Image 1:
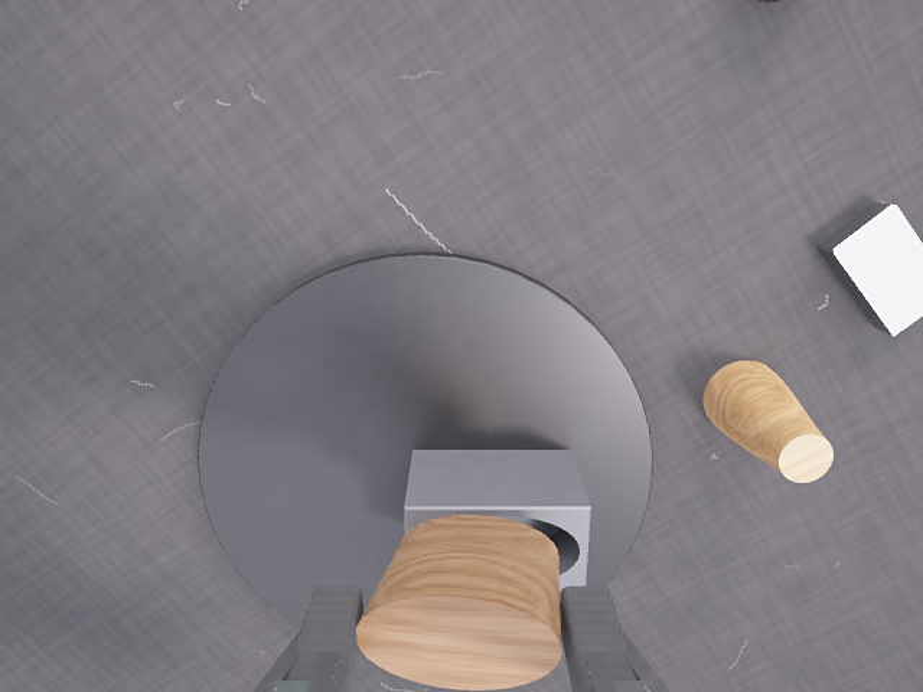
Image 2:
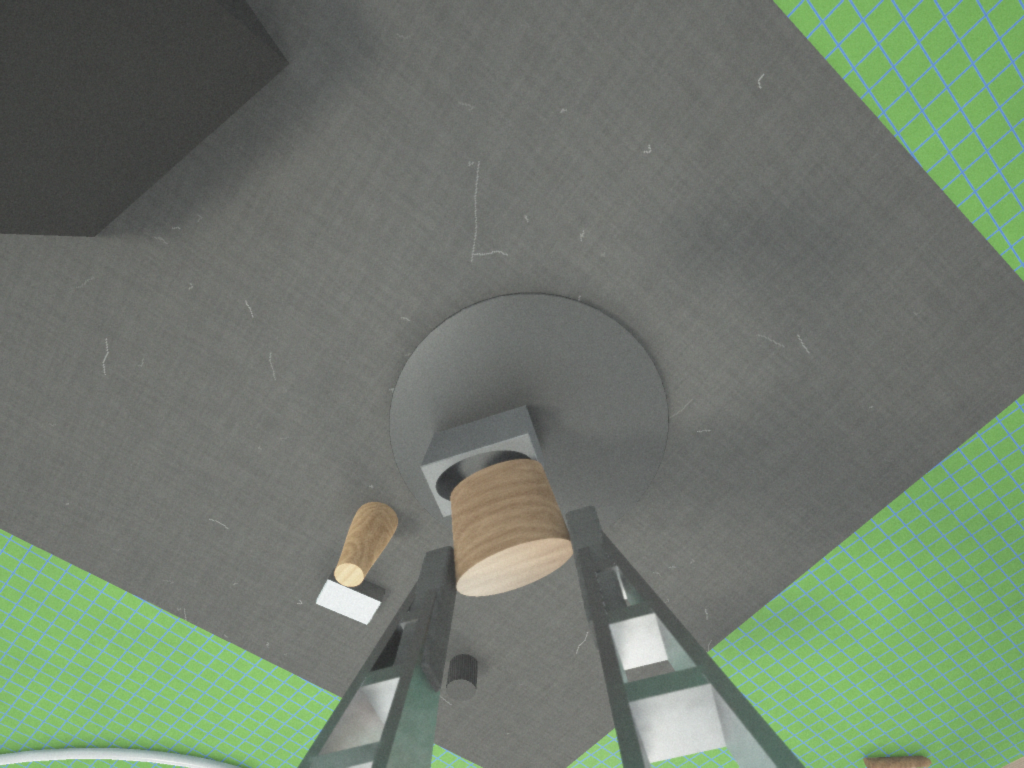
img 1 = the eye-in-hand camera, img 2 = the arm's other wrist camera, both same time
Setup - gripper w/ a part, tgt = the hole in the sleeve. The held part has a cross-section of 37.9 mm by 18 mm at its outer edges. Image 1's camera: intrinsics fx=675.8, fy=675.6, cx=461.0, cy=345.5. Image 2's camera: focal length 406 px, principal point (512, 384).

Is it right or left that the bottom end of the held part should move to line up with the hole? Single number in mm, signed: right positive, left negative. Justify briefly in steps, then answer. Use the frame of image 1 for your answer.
Leading end at (478, 551), hole at (496, 552)
Gap along the axis ≈ 3.1 mm
Pushed straight in, it lands at (478, 543)
Its miss has a component of 18.0 px left
Scale that way ≈ 4.1 px/mm
Offset = 18.0 / 4.1 = 4.4 mm
So: 4.4

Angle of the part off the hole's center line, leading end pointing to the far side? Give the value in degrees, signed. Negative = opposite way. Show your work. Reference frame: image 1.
Leading end at (478, 551)
30 mm back along its center line: (463, 616)
If it were straight, that would be at (482, 642)
The difference has a component of 24.4 px to the near side
At about 4.19 px/mm, that's 24.4 / 4.19 = 5.8 mm
Its back end leans asin(5.8 / 30) = 11° that way, so its leading end points to the far side
So: 11

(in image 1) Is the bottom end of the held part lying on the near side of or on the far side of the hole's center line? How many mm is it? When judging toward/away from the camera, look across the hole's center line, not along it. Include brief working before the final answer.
Image 1: leading end at (478, 551), hole at (496, 552)
Image 2: leading end at (496, 483), hole at (484, 477)
Let g be the gap along the axis, d the offset away from image 1's camera, and s the offset to the right in image 1
s ≈ -4.4 mm
In image 1 it looks -0.6 mm out along the axis: 0.58 g + 0.82 d + 0.02 s = -0.6
In image 2 it looks 1.8 mm out along the axis: 0.52 g - 0.74 d + 0.42 s = 1.8
Solving: g = 3.1 mm, d = -2.8 mm
So: 2.8 mm to the near side

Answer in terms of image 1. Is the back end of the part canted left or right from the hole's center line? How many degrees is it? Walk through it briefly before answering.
Leading end at (478, 551)
30 mm back along its center line: (463, 616)
If it were straight, that would be at (482, 642)
The difference has a component of 17.4 px left
At about 5.1 px/mm, that's 17.4 / 5.1 = 3.4 mm
Its back end leans asin(3.4 / 30) = 7° that way, so its leading end points right
So: 7 deg left

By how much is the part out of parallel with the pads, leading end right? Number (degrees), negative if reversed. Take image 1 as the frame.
7
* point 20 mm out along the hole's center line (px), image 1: (501, 607)
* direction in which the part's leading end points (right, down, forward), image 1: [0.13, -0.12, 0.98]
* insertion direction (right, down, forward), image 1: [0.00, -0.31, 0.95]
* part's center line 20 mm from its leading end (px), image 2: (505, 520)
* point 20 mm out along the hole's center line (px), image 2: (480, 507)
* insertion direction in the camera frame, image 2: [0.00, -0.31, 0.95]
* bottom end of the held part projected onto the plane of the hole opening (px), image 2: (497, 479)
